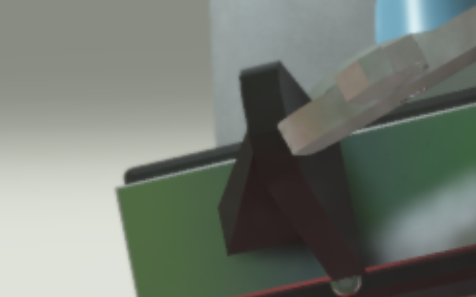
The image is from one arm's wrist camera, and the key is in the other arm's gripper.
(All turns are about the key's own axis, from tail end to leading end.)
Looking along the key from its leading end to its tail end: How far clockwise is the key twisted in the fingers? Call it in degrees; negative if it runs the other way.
-17
